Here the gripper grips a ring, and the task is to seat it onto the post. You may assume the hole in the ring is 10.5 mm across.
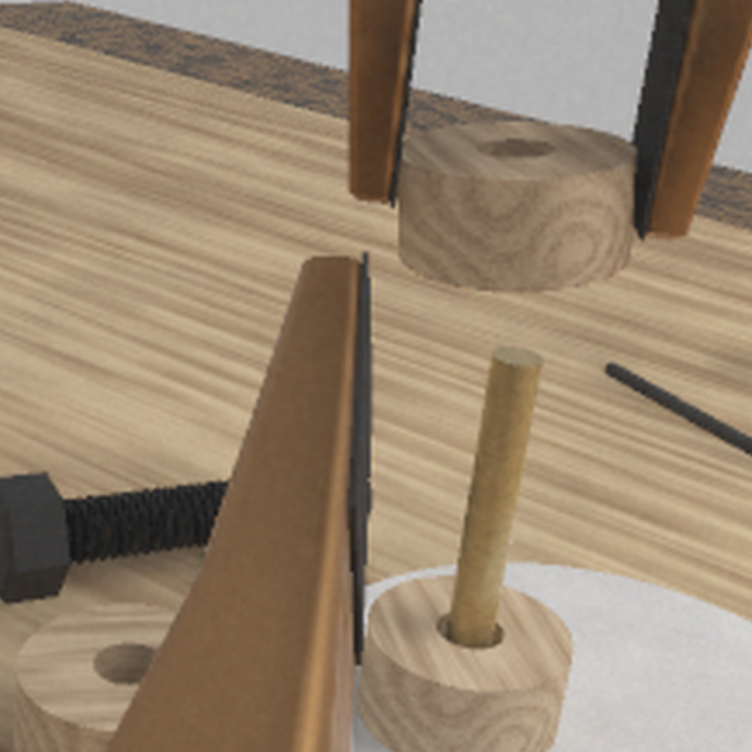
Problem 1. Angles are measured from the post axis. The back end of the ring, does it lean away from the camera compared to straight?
No

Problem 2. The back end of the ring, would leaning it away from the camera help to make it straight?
Yes

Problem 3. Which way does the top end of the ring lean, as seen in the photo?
Left

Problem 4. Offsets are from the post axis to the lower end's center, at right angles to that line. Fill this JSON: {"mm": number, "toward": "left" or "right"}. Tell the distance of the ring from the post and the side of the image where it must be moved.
{"mm": 3, "toward": "right"}
